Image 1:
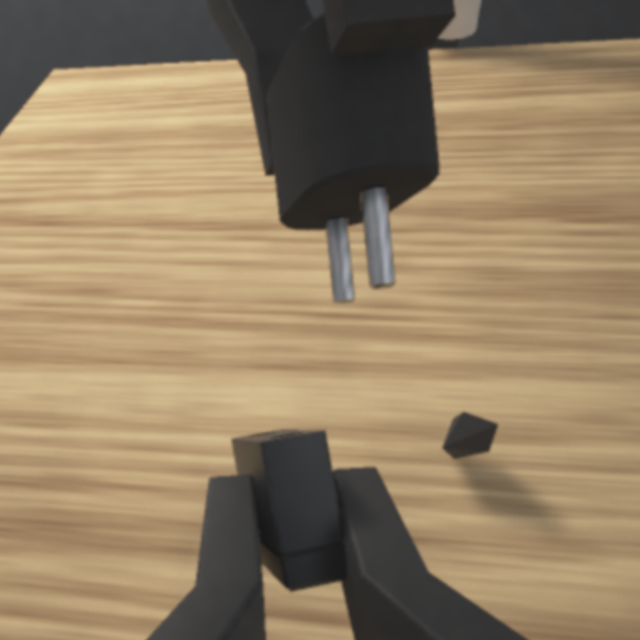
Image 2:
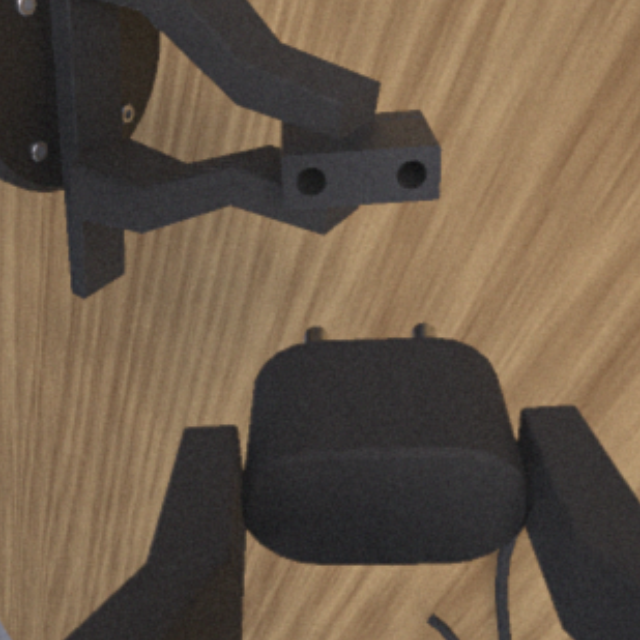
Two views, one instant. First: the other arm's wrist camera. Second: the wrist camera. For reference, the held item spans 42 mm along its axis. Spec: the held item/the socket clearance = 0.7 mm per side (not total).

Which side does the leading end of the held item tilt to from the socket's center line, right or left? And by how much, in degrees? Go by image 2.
4° right
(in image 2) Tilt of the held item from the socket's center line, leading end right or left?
Right
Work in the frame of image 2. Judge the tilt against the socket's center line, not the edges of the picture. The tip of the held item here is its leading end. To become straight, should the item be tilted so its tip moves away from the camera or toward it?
It should be tilted so its tip moves away from the camera.
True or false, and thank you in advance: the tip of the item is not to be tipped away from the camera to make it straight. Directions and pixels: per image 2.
False
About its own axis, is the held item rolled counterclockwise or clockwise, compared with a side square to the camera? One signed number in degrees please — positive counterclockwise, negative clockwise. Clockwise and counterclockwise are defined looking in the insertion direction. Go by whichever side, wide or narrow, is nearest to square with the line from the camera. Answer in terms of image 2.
-3
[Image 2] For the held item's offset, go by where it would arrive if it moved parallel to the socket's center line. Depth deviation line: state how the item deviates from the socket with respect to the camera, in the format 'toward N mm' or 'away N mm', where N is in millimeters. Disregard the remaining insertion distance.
away 20 mm
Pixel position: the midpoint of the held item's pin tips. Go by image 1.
[362, 296]
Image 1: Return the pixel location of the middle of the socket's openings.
[272, 434]
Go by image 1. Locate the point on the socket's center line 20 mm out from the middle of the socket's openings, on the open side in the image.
[253, 324]
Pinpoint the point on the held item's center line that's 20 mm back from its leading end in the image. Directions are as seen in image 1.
[351, 186]
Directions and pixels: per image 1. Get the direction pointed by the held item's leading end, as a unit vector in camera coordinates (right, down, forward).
[0.11, 0.99, 0.03]
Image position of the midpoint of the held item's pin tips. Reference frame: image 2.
[369, 332]
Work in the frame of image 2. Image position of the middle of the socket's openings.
[361, 178]
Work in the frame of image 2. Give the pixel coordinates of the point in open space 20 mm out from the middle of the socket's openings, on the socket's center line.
[372, 221]
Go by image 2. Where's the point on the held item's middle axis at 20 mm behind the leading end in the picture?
[375, 405]
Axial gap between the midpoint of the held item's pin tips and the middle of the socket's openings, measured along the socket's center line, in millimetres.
22 mm
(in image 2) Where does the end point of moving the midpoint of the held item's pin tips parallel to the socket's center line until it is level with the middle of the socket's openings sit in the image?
[358, 275]
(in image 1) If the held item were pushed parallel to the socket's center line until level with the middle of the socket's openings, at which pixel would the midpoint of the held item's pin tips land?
[383, 414]
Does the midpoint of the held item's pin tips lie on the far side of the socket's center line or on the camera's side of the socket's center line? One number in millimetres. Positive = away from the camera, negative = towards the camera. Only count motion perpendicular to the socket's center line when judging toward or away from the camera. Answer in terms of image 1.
+5
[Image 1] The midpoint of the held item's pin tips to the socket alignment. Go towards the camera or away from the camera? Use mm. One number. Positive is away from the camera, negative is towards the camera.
-5
